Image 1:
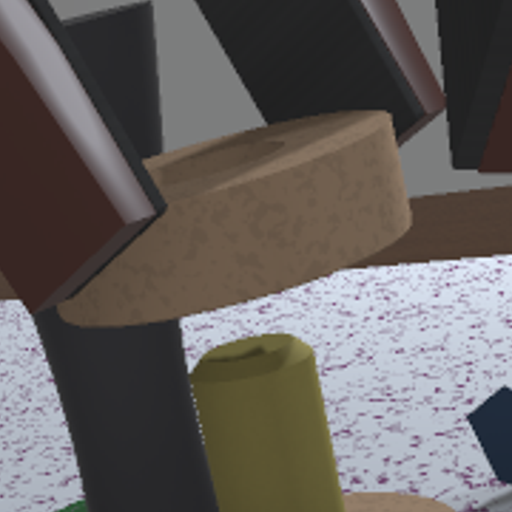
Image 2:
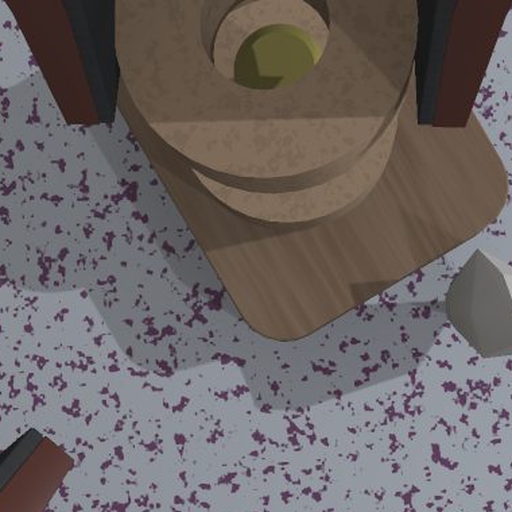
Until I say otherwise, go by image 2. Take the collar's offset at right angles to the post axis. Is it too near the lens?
Yes

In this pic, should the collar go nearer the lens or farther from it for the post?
Farther

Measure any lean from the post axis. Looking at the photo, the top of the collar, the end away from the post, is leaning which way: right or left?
left

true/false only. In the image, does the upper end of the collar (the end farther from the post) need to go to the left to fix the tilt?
false

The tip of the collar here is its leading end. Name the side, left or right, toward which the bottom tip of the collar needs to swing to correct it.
left

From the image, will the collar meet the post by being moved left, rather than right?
No

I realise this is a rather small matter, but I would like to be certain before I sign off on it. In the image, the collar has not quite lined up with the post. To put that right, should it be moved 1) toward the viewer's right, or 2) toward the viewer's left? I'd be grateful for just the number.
1
